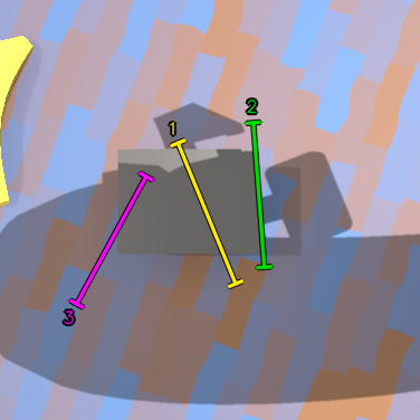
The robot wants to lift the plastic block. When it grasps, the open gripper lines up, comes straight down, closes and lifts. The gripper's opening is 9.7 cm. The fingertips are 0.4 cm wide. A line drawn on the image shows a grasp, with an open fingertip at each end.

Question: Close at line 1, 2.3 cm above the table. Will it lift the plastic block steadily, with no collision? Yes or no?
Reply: Yes
